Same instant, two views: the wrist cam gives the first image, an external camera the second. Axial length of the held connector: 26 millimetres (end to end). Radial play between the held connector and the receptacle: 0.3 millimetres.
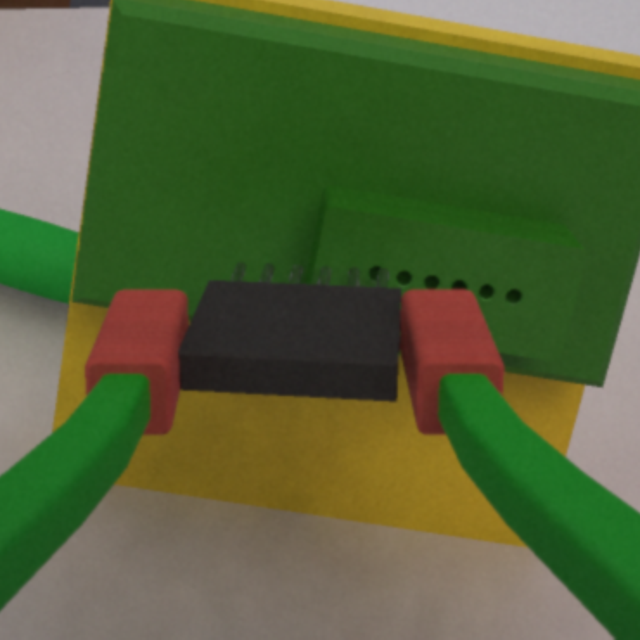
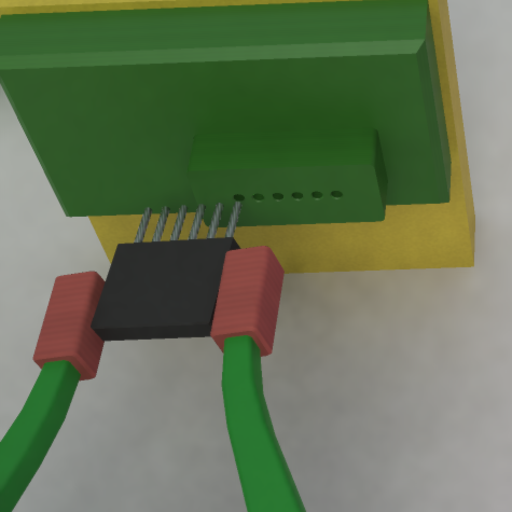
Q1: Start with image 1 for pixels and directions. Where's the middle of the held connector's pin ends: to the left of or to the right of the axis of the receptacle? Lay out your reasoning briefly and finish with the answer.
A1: Leading end at [311, 269], receptacle at [445, 285]
Gap along the axis ≈ 1.2 mm
Pushed straight in, it lands at [311, 266]
Its miss has a component of 126.5 px to the left
Scale that way ≈ 8.08 px/mm
Offset = 126.5 / 8.08 = 15.7 mm
=> left
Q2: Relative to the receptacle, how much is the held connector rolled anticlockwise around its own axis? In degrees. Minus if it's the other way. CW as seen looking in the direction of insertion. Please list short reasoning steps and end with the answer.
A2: Across its leading end, its midline runs from [237, 266] to [387, 273]
Matched to the receptacle, that would run from [238, 254] to [385, 285]
So it's rolled about 10° anticlockwise
=> 10
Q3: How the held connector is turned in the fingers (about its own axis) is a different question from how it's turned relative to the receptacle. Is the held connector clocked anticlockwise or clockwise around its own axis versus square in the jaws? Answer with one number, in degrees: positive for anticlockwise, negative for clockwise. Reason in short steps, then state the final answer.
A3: Across its leading end, its midline runs from [237, 266] to [387, 273]
Square in the fingers, that would run from [237, 266] to [387, 273]
So it's rolled about 0°
=> 0
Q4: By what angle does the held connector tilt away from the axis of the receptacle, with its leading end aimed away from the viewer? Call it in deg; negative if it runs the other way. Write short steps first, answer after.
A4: Leading end at [311, 269]
20 mm back along its center line: [293, 347]
If it were straight, that would be at [316, 340]
The difference has a component of 2.7 px away from the viewer
At about 8.79 px/mm, that's 2.7 / 8.79 = 0.3 mm
Its tail end leans asin(0.3 / 20) = 1° that way, so its leading end points toward the viewer
=> -1
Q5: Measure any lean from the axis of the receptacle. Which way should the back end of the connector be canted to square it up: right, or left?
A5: It should be canted right.
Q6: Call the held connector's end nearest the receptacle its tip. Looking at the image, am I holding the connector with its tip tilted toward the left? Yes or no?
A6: No
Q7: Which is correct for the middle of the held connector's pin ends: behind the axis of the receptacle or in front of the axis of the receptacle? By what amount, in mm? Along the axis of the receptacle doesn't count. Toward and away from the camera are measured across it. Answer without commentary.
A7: in front, 6.3 mm
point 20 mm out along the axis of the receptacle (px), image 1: [472, 357]
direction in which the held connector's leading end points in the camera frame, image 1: [0.11, -0.30, 0.95]
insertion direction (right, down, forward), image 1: [-0.01, -0.26, 0.97]
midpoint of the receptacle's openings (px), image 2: [287, 196]
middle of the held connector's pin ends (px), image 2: [193, 206]
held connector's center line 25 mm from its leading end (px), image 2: [157, 325]
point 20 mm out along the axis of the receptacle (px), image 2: [275, 286]
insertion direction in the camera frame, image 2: [-0.01, -0.79, 0.62]
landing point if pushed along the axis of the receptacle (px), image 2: [194, 201]
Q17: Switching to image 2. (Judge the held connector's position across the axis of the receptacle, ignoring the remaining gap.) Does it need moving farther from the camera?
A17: No.
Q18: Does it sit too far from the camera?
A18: Yes.
